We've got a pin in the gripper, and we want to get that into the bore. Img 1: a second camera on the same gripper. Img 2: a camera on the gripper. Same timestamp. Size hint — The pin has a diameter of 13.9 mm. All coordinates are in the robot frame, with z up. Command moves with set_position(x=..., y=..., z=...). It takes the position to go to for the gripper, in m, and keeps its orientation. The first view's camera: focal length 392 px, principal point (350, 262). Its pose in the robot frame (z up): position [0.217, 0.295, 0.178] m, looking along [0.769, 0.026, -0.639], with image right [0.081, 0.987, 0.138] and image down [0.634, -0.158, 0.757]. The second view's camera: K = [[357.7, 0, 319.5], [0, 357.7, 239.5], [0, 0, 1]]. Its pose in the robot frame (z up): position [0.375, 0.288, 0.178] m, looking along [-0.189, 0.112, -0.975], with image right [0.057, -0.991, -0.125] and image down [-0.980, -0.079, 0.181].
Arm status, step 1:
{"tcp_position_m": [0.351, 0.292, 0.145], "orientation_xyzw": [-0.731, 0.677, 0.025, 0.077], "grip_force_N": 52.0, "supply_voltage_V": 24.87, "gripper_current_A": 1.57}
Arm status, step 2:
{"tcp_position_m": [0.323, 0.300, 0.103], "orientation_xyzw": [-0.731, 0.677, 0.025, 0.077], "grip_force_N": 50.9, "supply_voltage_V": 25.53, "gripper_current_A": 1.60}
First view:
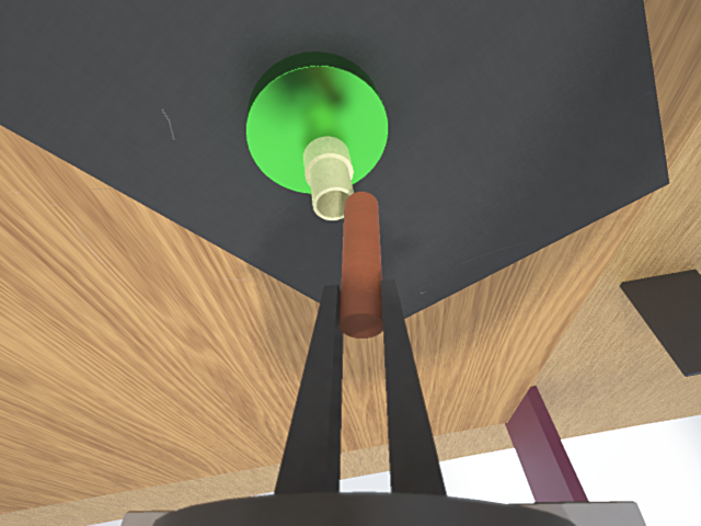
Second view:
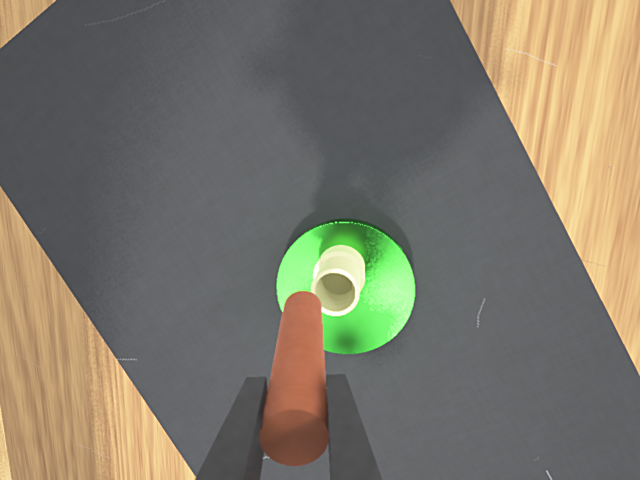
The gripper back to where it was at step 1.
set_position(x=0.351, y=0.292, z=0.145)

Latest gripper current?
1.60 A

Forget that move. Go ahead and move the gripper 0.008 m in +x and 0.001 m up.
set_position(x=0.331, y=0.300, z=0.104)

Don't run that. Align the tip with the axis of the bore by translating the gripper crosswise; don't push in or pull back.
set_position(x=0.327, y=0.289, z=0.103)
